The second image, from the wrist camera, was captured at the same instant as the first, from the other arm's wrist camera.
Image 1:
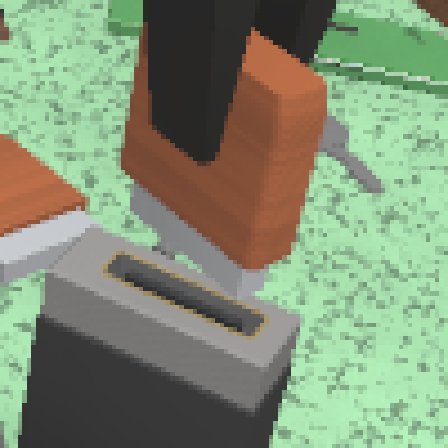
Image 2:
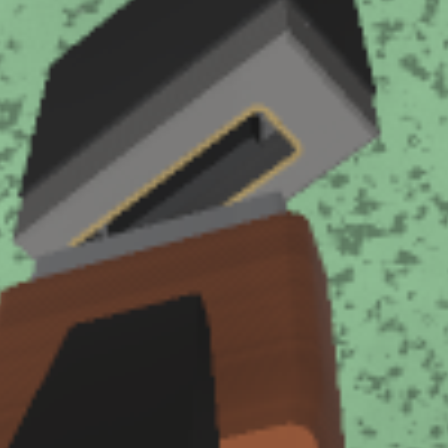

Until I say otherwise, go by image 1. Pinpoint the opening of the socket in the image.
(184, 294)
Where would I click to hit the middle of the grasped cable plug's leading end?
(194, 248)
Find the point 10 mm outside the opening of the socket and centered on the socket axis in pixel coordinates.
(192, 256)
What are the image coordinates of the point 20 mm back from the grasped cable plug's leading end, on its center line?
(211, 168)
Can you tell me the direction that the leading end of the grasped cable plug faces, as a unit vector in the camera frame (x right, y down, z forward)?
[-0.07, 0.71, 0.70]
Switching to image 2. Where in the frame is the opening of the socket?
(182, 200)
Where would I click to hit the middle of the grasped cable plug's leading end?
(164, 247)
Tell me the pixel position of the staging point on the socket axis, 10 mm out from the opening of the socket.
(180, 239)
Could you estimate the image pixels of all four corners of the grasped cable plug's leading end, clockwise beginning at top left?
(34, 256), (280, 189), (297, 237), (55, 301)
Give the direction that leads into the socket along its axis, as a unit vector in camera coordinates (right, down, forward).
[-0.02, -0.57, 0.82]
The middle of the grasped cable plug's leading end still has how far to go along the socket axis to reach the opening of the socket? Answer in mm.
13.7 mm
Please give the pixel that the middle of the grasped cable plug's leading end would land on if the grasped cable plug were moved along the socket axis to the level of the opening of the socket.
(167, 193)
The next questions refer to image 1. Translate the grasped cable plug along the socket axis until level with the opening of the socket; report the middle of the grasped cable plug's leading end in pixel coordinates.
(183, 300)
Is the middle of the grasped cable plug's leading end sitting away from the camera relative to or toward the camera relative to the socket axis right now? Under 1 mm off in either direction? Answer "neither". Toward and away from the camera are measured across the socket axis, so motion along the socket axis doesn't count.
Toward
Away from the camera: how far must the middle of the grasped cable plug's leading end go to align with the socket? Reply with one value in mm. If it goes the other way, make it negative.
2.3
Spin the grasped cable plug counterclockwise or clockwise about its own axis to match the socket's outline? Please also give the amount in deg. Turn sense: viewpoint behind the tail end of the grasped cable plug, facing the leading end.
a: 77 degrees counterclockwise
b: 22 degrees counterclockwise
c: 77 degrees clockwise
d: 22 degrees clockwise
b
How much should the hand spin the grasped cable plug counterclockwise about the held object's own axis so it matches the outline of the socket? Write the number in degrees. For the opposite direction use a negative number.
22
